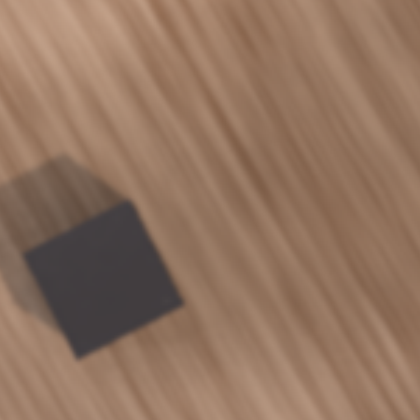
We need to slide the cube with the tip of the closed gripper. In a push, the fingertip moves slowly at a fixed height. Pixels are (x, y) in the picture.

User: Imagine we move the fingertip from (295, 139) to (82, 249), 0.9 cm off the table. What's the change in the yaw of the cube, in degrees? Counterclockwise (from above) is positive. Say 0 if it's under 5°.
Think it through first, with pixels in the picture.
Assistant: In the picture, it goes mostly left.
The center of mass is at (106, 278).
The push's line passes above the center of mass.
Pushing left, above the center of mass, turns it counterclockwise.
Answer: 49
